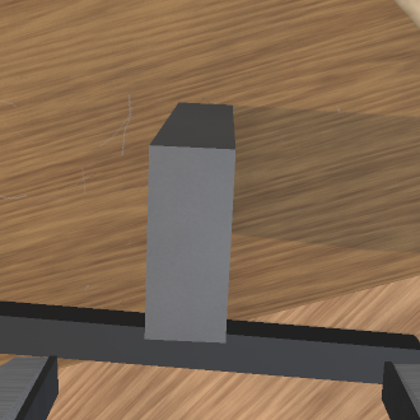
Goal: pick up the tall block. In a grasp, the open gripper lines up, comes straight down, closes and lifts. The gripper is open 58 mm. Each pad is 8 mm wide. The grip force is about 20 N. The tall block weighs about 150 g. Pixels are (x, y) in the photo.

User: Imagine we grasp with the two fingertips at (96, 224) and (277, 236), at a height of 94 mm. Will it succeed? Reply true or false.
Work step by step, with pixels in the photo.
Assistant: Way in: clear.
The fingers overlap it by 19 mm from their tips.
Width at the pads: 24 mm
Once gripped, the pads press on it head-on.
Weight: about 150 g
Center of mass: (197, 198), 1 mm horizontally from the middle of where it's gripped
The pads can hold that.
Answer: true
